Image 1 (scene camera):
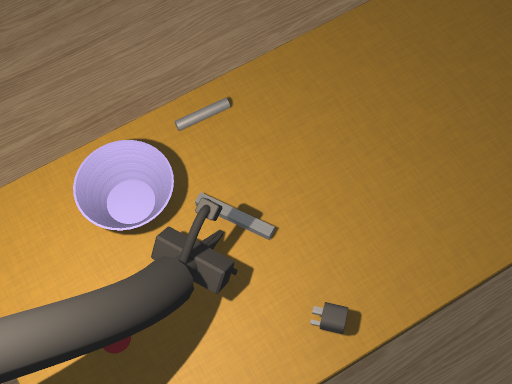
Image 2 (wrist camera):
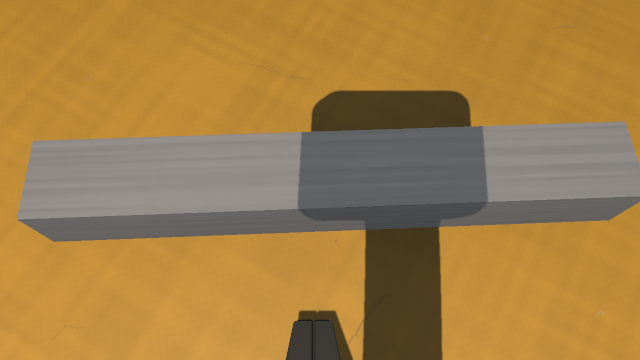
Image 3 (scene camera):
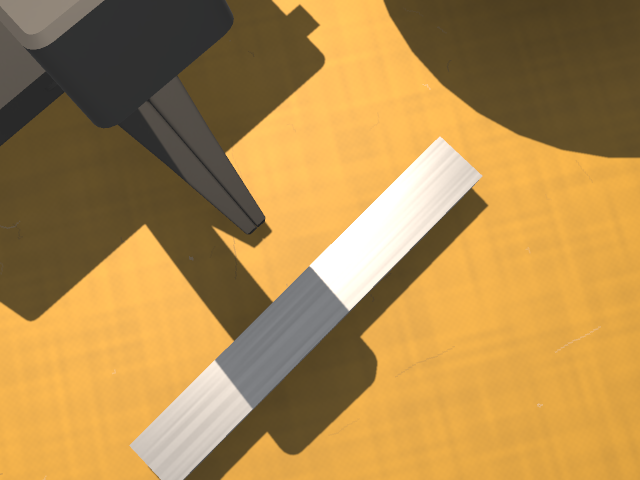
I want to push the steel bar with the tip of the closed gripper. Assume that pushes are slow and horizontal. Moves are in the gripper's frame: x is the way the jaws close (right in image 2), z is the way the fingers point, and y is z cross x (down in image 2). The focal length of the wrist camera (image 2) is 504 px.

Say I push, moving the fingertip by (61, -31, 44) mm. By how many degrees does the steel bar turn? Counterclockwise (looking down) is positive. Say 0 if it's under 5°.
17
